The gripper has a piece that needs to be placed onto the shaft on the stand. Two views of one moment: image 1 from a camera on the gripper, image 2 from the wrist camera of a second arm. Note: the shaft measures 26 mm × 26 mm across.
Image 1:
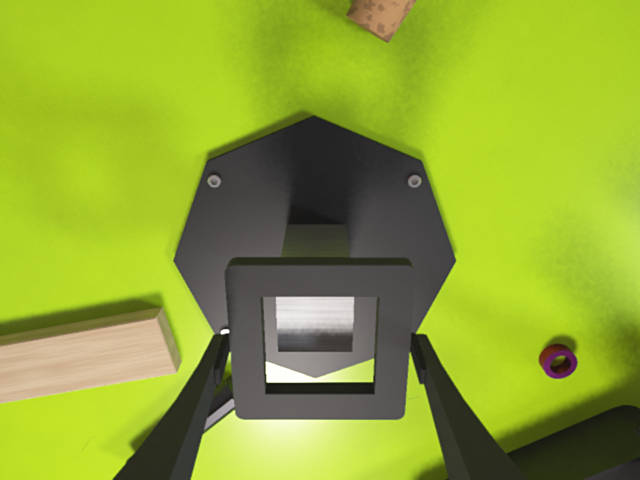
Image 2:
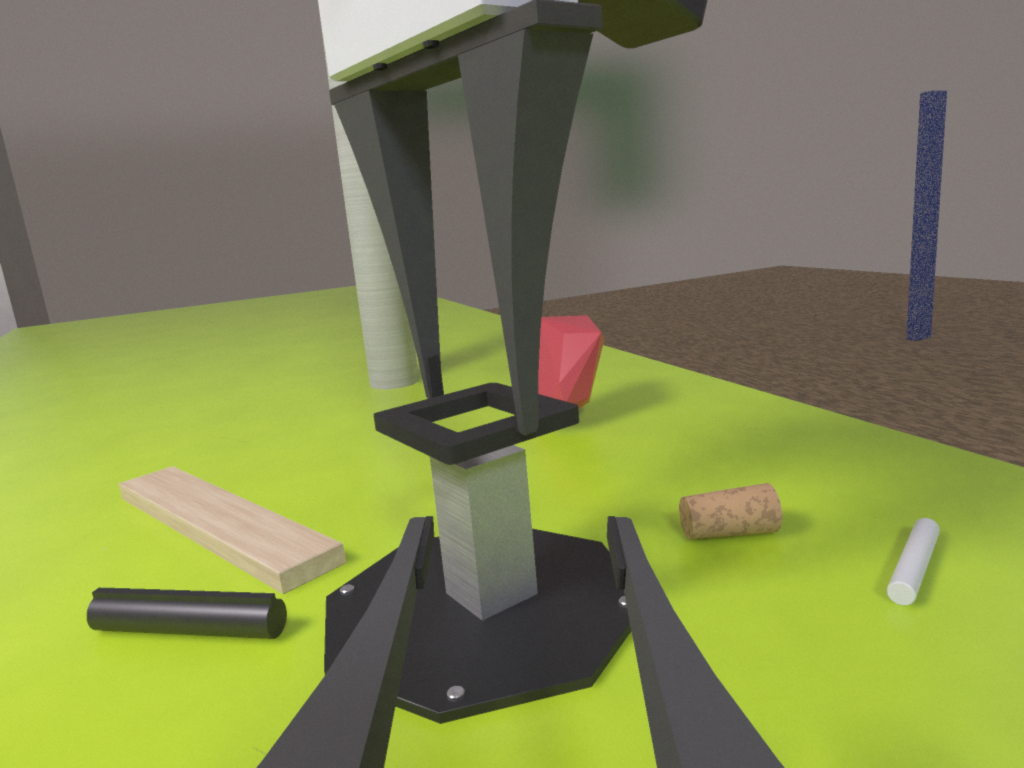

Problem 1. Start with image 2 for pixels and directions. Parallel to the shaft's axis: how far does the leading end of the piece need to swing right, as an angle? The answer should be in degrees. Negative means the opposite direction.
0
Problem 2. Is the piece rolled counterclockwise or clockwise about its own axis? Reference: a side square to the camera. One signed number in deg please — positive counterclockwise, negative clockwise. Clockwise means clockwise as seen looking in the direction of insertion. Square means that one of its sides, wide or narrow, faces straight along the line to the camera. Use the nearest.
31
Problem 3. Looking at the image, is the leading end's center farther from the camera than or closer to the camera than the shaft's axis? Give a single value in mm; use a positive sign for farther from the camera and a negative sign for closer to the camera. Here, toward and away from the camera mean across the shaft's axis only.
-1.7
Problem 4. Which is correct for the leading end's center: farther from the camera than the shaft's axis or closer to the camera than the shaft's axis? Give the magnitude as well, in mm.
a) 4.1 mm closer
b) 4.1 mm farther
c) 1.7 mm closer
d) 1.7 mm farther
c
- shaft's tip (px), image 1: (315, 319)
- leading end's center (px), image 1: (320, 336)
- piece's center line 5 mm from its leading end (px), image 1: (319, 345)
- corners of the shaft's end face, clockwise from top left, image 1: (275, 284), (354, 284), (352, 351), (277, 351)
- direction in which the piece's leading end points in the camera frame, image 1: [0.00, -0.37, 0.93]
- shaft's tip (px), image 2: (476, 450)
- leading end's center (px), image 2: (475, 426)
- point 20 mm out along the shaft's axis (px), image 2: (471, 399)
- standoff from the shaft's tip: 10.1 mm
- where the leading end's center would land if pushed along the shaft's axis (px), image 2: (478, 452)
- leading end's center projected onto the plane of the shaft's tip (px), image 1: (320, 320)
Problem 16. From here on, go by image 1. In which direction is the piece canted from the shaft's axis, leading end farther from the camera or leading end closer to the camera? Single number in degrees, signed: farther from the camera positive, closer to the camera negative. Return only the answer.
0
